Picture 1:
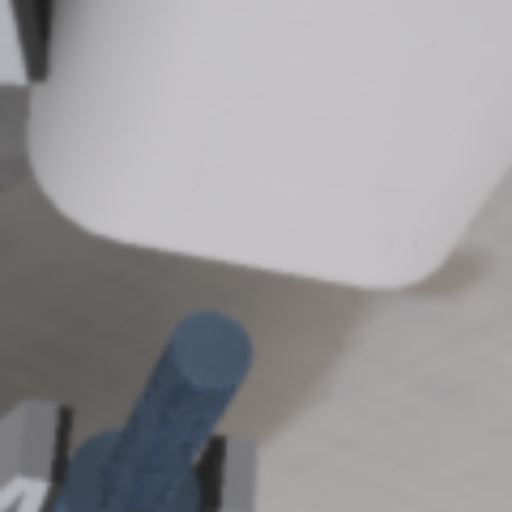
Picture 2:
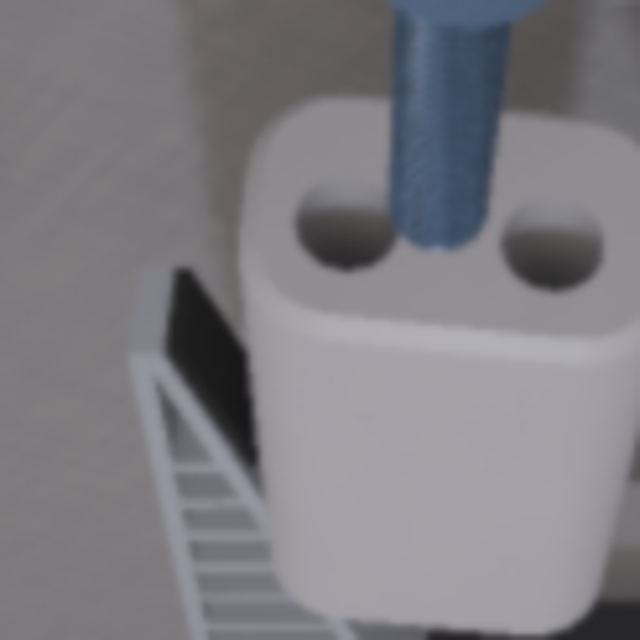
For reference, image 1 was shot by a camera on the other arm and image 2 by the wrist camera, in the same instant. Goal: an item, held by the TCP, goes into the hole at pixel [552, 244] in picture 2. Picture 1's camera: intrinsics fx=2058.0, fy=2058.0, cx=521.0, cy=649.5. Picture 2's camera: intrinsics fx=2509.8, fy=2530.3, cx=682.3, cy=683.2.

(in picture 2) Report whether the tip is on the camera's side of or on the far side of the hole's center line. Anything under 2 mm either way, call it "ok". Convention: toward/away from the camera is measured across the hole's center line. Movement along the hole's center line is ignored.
Camera's side
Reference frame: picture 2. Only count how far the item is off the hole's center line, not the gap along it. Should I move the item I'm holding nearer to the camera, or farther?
I should move it farther.
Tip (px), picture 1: (213, 347)
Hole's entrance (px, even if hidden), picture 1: (156, 150)
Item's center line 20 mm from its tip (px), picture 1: (166, 431)
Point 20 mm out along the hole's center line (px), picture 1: (113, 260)
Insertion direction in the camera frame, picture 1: [0.36, -0.30, -0.88]
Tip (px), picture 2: (438, 209)
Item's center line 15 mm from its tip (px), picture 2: (446, 107)
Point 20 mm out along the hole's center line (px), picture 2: (570, 124)
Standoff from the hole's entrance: 18.7 mm
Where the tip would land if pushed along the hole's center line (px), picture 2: (432, 316)
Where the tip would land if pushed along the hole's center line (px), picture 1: (262, 253)
